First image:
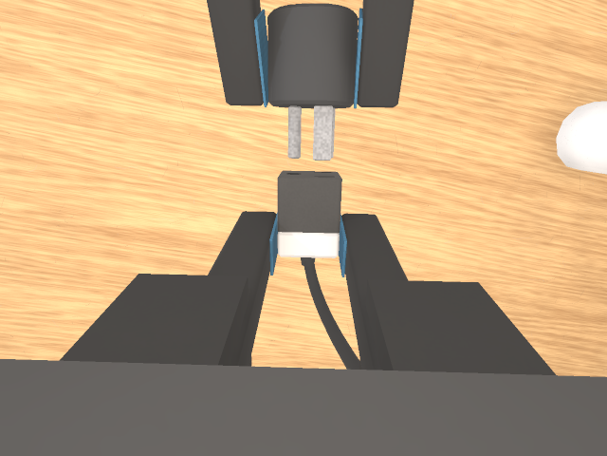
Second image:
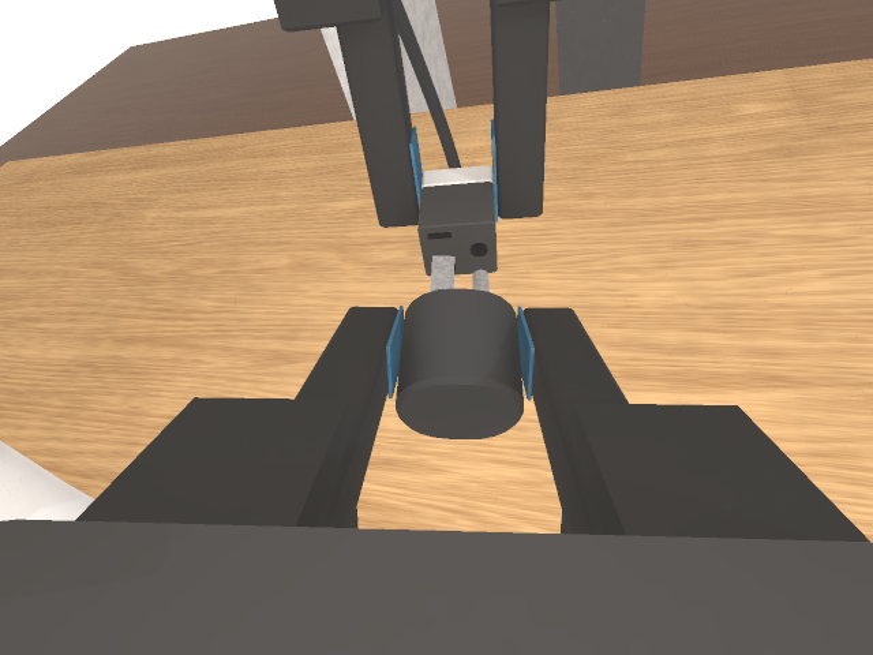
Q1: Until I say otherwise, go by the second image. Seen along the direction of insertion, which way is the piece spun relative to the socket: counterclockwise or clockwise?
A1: It's spun clockwise.
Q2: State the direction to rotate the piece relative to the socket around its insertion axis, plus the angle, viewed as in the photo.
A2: counterclockwise, 8°
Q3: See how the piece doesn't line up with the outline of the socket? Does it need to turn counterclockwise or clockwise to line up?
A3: counterclockwise
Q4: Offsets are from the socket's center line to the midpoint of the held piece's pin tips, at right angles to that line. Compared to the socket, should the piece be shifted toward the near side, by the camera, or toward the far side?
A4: Toward the near side, 4.1 mm.
